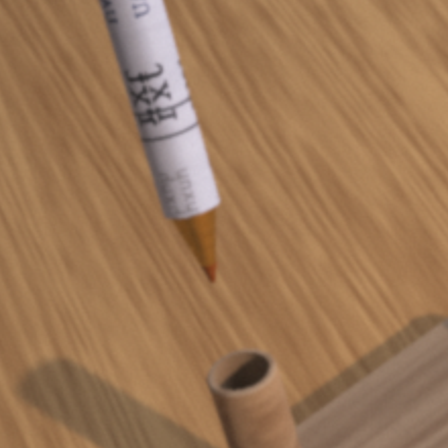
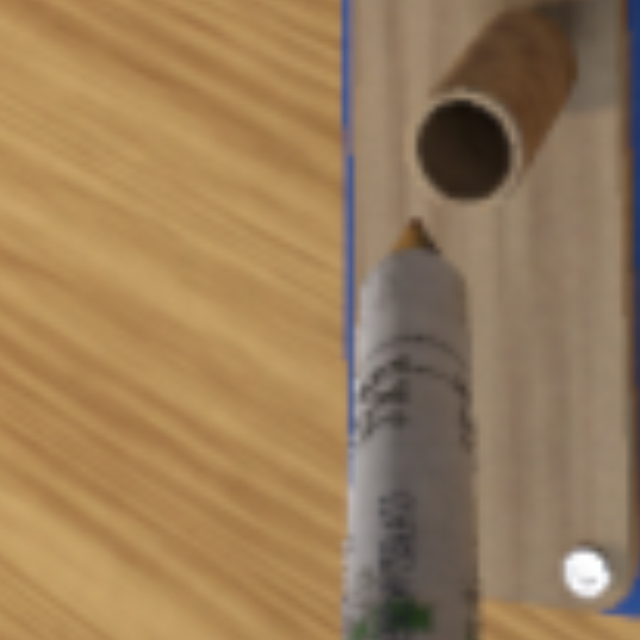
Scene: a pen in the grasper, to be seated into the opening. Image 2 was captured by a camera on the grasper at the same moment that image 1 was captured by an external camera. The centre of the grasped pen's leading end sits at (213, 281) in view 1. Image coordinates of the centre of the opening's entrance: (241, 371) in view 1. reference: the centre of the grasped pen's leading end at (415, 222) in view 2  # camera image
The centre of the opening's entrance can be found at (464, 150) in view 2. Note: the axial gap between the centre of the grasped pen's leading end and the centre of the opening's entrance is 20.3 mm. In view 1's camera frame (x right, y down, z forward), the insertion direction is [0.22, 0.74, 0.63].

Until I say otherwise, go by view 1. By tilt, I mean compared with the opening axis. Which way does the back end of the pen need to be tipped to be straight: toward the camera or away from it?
The back end needs to be tipped toward the camera.
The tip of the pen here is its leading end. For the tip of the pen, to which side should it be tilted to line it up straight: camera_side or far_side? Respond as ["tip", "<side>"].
["tip", "far_side"]
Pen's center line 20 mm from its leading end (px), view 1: (181, 171)
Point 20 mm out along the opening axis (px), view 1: (214, 283)
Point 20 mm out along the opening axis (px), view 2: (415, 221)
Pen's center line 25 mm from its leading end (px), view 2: (414, 378)
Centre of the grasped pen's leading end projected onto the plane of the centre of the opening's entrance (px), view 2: (464, 151)
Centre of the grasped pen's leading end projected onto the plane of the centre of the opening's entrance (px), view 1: (241, 370)
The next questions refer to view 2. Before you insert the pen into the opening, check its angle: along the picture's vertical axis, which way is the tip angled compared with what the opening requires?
Up
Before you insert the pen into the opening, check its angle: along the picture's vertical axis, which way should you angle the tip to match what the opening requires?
Down
